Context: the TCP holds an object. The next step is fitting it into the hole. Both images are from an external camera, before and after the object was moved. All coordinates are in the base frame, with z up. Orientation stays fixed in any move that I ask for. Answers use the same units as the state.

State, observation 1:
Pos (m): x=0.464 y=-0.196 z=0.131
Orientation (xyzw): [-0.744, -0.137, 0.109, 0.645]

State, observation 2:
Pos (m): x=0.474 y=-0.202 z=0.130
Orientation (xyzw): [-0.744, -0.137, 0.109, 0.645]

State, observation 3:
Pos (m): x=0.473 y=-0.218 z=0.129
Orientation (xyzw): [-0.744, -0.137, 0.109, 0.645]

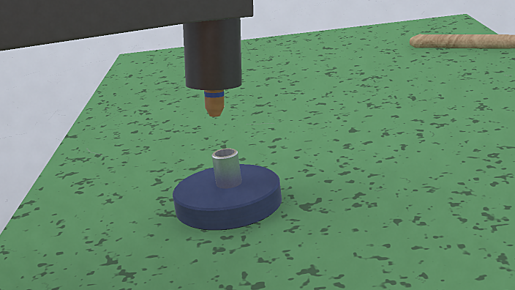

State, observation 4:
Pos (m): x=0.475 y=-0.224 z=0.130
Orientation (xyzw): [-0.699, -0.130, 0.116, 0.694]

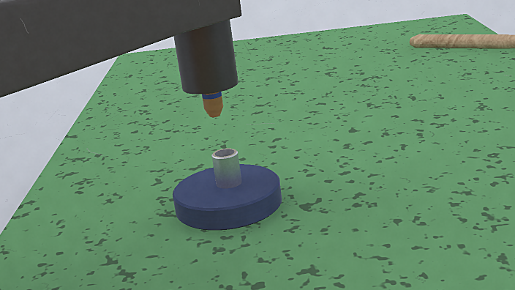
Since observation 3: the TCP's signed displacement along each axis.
x=0.002 y=-0.006 z=0.001
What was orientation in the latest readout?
[-0.699, -0.130, 0.116, 0.694]
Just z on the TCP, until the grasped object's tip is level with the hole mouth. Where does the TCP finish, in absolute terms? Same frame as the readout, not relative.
x=0.475 y=-0.224 z=0.115
